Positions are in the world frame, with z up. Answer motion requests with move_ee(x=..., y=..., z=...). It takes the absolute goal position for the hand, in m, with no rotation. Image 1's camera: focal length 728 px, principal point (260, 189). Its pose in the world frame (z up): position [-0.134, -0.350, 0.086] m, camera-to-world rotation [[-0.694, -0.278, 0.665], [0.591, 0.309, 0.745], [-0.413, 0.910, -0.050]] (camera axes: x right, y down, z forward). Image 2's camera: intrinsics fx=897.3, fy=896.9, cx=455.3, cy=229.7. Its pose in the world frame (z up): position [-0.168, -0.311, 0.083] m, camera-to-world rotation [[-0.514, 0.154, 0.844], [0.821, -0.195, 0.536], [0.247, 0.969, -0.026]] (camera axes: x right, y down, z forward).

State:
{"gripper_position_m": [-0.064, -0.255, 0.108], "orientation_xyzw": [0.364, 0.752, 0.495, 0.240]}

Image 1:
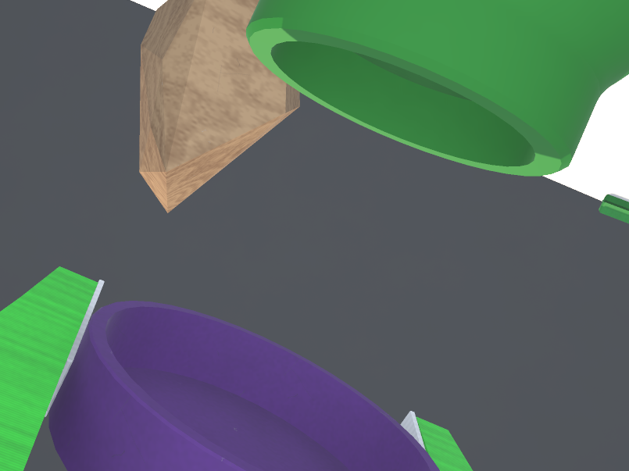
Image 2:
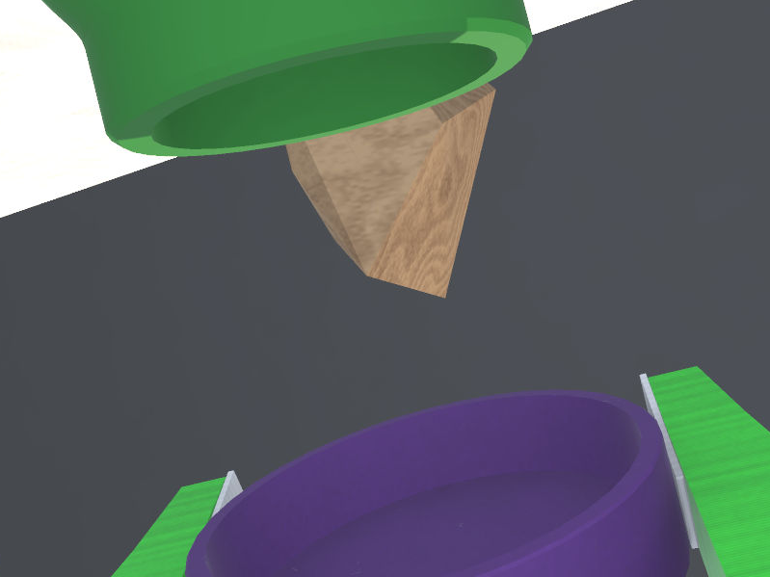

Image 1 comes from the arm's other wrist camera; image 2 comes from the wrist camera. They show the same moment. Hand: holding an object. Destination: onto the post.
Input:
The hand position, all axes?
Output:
[-0.064, -0.255, 0.108]

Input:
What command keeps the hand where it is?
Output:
move_ee(x=-0.064, y=-0.255, z=0.108)
